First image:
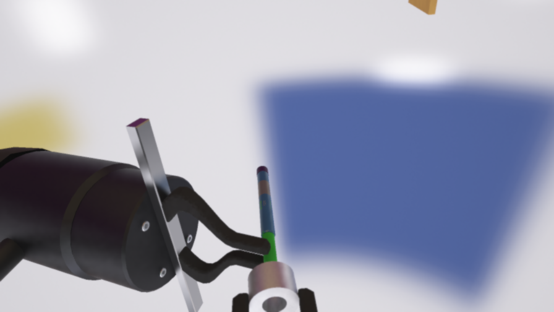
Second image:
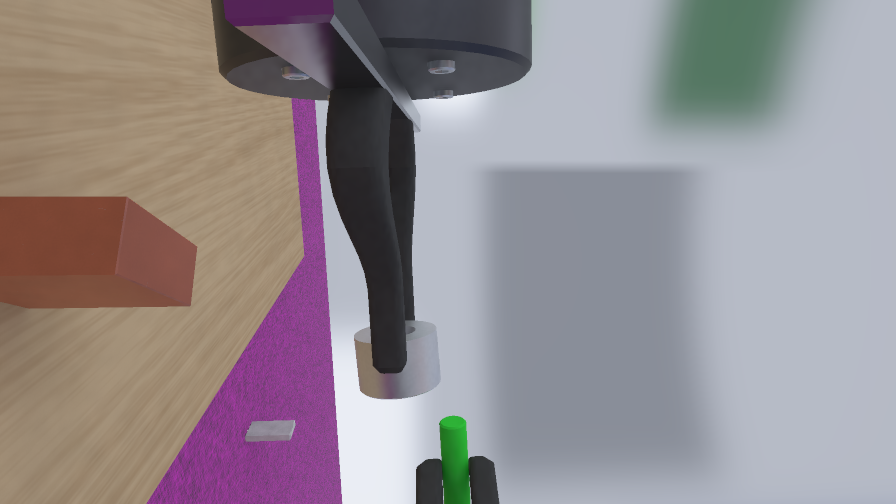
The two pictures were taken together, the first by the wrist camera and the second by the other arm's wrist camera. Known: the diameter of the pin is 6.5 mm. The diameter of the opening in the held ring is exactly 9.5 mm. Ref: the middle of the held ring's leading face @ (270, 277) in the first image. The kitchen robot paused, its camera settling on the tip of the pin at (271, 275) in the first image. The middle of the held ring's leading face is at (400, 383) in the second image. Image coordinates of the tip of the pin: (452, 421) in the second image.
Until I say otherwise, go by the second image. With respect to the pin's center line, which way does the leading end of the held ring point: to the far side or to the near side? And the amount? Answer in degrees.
2 deg to the near side
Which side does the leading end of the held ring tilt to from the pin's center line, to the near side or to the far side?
Near side
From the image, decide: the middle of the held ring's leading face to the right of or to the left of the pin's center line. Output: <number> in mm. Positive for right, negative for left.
-11.7
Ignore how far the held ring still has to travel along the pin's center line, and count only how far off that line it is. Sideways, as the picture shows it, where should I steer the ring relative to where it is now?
Further right
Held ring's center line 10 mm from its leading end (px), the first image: (273, 298)
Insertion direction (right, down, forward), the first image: [-0.09, -0.51, 0.85]
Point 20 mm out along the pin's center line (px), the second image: (447, 341)
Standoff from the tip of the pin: 10.5 mm
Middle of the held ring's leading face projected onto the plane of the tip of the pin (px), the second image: (403, 425)
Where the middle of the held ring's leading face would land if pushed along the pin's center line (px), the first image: (269, 257)
